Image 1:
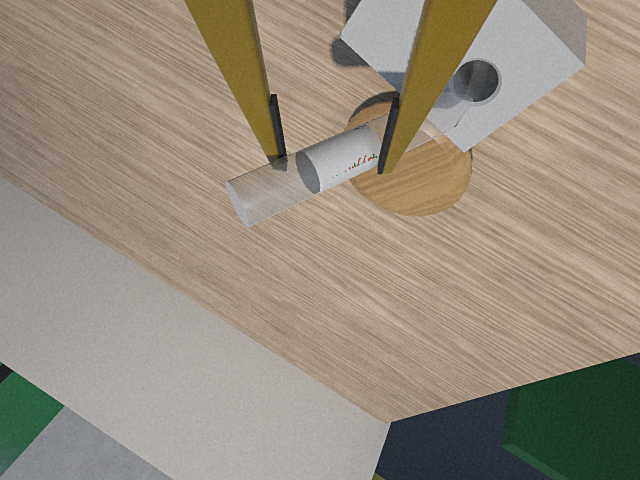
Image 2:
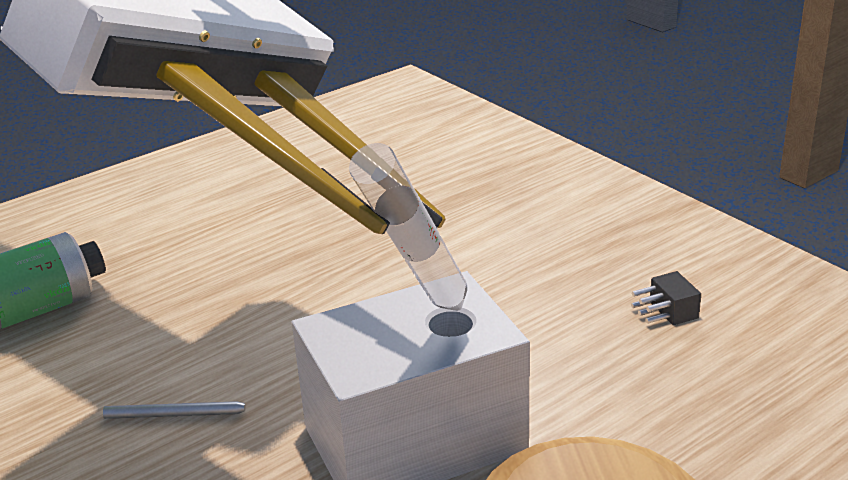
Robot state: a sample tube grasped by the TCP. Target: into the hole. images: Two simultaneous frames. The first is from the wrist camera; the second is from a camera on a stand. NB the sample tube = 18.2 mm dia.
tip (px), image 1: x=469, y=100
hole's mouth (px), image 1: x=474, y=83
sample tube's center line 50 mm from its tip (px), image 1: x=386, y=137
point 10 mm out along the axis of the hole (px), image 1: x=470, y=92
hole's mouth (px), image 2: x=450, y=321
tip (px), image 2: x=457, y=306
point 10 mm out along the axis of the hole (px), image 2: x=449, y=303
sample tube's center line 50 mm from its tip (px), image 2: x=426, y=253
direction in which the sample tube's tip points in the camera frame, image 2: [0.29, 0.49, 0.82]
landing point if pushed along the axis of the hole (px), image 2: x=458, y=323
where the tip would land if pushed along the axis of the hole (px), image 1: x=473, y=91

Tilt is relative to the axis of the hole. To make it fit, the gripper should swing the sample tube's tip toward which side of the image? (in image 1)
Left

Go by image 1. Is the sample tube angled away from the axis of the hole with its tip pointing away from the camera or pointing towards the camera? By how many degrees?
towards, 6°

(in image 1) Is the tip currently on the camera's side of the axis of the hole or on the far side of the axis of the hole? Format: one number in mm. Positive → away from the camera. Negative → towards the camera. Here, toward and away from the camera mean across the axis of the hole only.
4

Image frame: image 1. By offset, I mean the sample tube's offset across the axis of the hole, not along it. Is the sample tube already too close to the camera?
No

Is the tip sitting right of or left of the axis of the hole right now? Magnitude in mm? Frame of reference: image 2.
right, 3 mm

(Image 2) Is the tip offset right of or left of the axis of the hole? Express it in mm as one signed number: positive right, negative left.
3
